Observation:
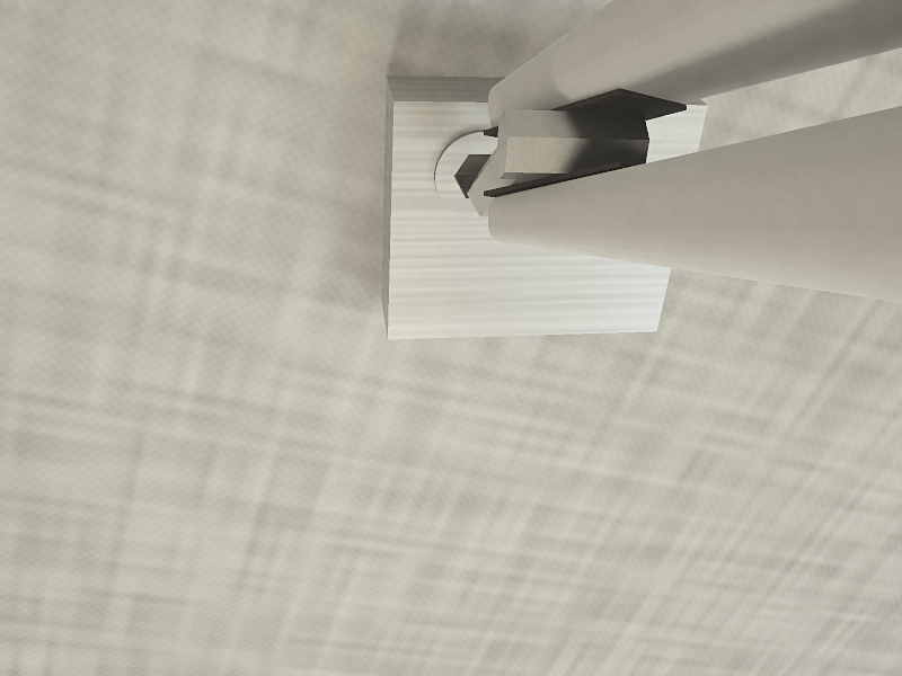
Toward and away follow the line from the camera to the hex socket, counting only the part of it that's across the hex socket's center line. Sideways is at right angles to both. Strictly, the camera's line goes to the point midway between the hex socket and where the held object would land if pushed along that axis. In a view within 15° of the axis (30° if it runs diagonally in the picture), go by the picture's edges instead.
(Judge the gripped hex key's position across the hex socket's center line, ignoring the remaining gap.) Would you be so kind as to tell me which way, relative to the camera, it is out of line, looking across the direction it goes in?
Toward the camera

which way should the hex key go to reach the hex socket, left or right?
left

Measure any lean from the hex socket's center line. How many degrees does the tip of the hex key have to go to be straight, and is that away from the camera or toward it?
31.5°, toward the camera
